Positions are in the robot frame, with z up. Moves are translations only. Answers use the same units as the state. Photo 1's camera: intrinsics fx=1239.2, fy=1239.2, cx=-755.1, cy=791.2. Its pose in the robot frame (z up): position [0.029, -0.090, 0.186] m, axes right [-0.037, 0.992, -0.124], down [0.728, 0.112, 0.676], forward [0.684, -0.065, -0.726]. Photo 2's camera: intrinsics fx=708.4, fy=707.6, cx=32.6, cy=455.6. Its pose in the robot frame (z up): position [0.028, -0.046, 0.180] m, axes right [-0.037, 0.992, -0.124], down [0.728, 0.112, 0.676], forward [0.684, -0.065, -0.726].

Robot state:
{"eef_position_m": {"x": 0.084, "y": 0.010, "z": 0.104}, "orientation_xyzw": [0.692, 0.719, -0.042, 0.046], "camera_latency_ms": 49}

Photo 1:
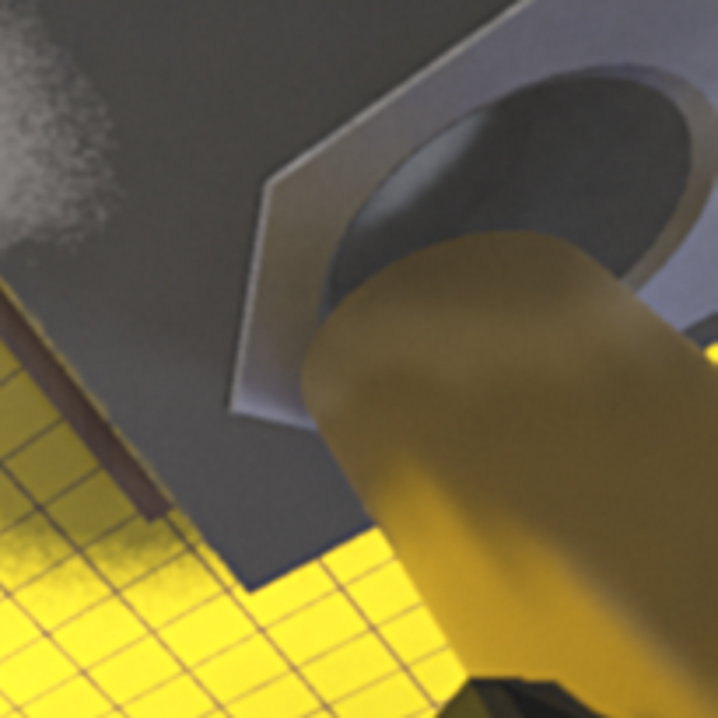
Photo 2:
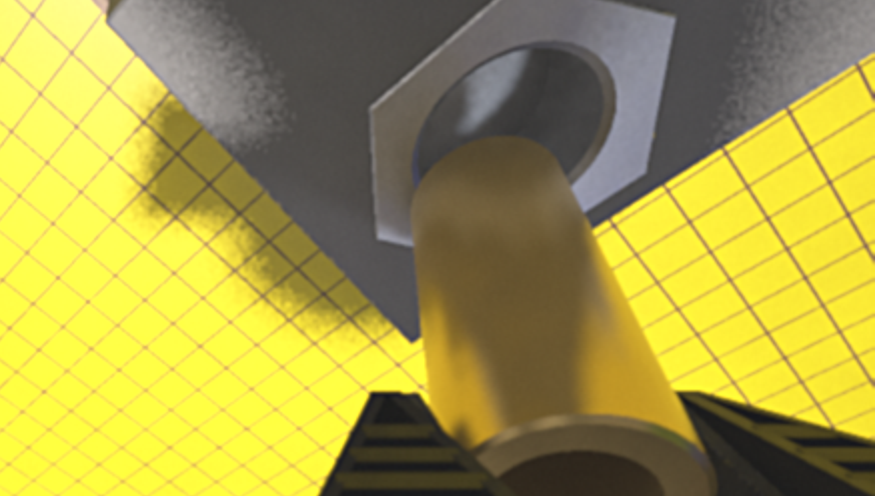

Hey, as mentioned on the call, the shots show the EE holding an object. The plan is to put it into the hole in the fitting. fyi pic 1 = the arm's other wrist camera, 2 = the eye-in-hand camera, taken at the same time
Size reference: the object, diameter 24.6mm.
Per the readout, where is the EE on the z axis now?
0.104 m
